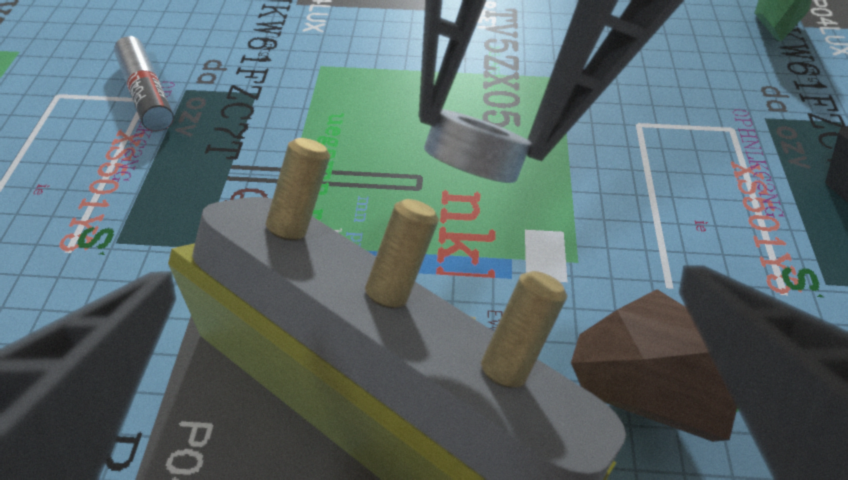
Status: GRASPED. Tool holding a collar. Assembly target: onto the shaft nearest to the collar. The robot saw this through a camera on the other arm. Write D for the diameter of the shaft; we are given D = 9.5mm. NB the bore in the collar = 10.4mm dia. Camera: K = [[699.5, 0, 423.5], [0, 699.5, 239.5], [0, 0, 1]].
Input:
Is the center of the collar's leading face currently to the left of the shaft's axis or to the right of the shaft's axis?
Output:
Right
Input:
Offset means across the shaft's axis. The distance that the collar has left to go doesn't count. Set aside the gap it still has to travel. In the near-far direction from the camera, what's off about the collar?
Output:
It's too near the camera.
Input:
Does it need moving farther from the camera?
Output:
Yes.
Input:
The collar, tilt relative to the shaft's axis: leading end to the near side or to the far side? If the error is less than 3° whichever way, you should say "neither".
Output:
Near side
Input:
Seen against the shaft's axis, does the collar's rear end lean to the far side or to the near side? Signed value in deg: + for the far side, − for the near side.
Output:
5
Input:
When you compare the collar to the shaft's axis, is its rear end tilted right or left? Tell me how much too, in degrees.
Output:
Left, 1°
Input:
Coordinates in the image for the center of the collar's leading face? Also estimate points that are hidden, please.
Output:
(469, 164)
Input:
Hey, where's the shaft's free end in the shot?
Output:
(418, 207)
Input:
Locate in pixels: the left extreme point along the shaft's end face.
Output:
(402, 201)
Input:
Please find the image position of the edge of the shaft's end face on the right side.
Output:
(435, 213)
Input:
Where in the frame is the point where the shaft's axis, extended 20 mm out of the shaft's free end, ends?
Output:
(453, 115)
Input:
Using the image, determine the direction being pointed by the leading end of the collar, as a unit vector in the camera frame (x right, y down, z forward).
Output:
[-0.32, 0.90, 0.29]
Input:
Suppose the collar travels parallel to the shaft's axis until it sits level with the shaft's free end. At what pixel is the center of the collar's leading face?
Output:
(446, 224)
